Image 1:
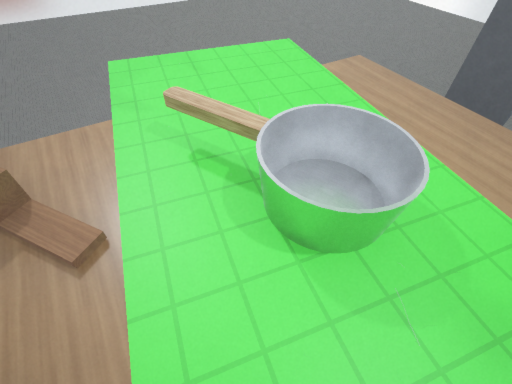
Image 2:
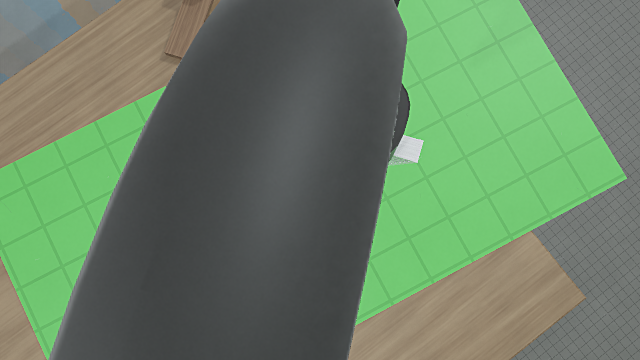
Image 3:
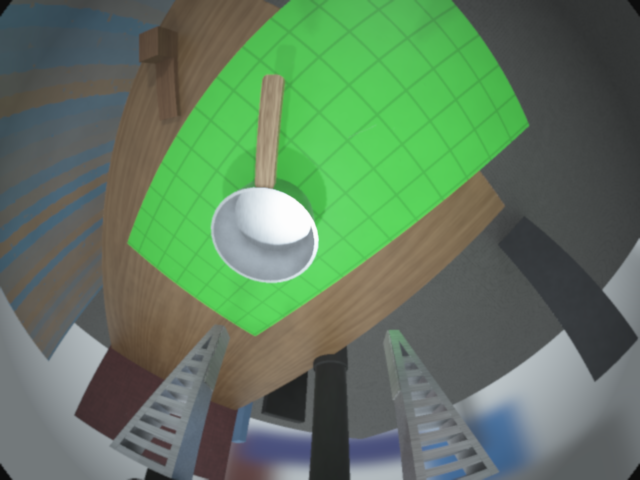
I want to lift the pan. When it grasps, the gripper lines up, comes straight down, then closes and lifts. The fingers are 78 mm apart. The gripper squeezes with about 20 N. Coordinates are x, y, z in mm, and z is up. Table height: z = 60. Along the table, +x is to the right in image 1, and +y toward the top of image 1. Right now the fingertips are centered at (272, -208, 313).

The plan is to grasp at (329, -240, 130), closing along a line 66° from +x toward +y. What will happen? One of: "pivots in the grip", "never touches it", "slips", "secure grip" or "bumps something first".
never touches it
